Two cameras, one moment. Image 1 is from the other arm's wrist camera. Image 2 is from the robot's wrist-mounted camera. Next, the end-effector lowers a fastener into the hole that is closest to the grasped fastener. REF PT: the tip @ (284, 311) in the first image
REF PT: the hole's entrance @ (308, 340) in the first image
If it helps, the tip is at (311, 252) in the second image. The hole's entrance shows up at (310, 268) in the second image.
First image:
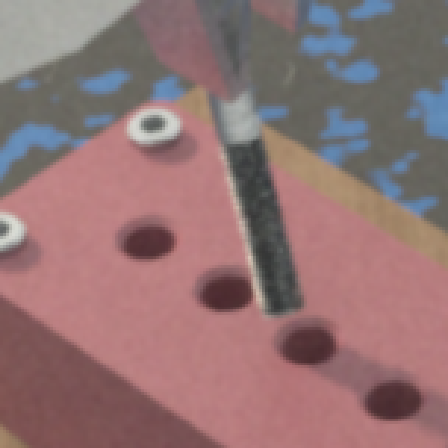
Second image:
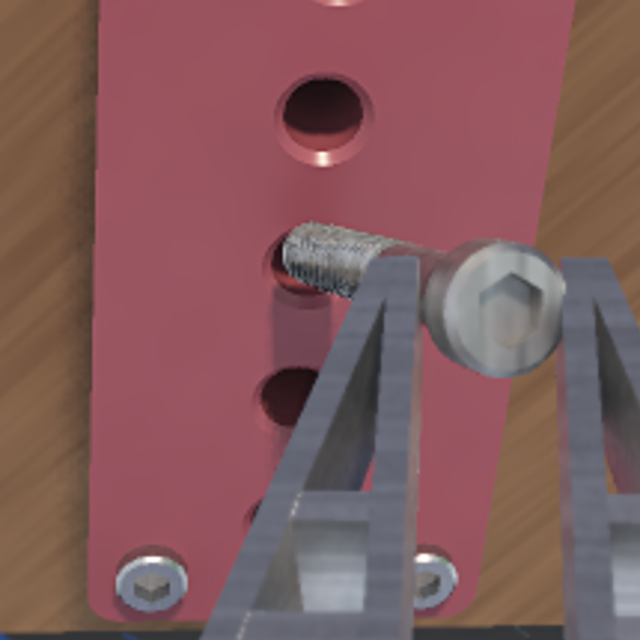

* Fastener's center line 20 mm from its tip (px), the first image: (239, 131)
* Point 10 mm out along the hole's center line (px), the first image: (298, 272)
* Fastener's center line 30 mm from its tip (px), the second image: (466, 298)
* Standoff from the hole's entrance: 2.9 mm
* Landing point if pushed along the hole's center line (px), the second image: (308, 235)
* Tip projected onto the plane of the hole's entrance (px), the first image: (287, 330)

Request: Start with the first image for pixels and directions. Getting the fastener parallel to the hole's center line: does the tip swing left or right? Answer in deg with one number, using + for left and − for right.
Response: 5

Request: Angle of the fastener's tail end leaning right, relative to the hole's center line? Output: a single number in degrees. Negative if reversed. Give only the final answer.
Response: -5

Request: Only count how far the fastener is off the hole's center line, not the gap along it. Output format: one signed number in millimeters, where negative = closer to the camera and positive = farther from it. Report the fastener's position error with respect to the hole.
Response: 2.1

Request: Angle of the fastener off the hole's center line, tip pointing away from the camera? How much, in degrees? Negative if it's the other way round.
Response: -26

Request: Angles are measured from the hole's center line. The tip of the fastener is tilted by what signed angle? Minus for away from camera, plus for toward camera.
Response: +26°

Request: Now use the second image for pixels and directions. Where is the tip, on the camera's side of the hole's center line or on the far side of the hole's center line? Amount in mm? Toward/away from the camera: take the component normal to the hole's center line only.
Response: Camera's side, 3.0 mm

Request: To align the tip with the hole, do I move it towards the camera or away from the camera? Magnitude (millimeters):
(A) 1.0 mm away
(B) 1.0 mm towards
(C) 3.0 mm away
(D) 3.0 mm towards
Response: C
